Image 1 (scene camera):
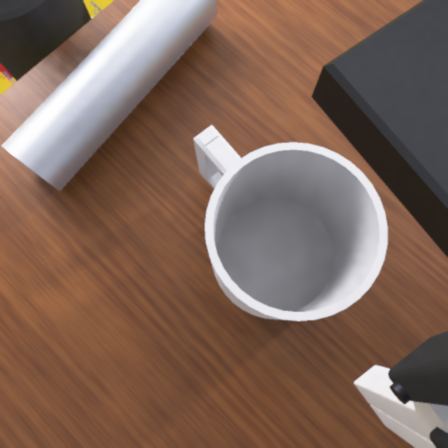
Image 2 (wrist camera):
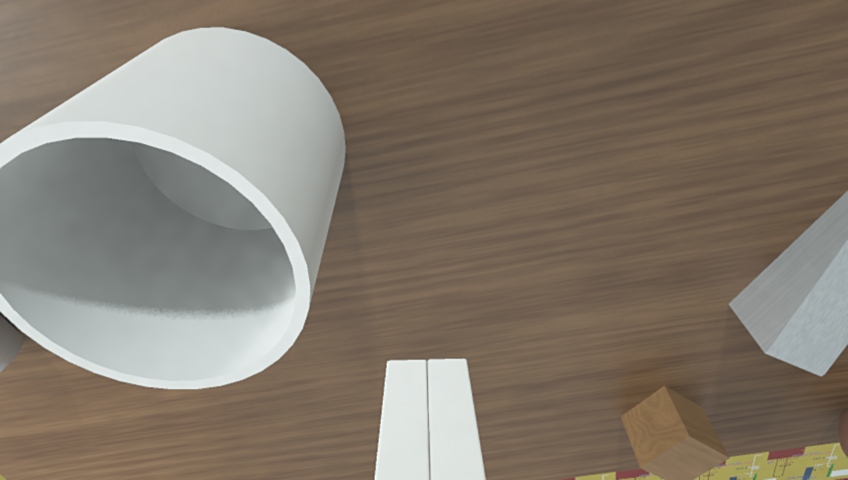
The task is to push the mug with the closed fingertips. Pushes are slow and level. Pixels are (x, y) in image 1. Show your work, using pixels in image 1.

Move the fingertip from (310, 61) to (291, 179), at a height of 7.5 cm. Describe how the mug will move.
Center of mass: (274, 237)
The line of the push goes through the center of mass.
That leaves almost no lever to turn it.
Answer: It slides along with almost no turn.
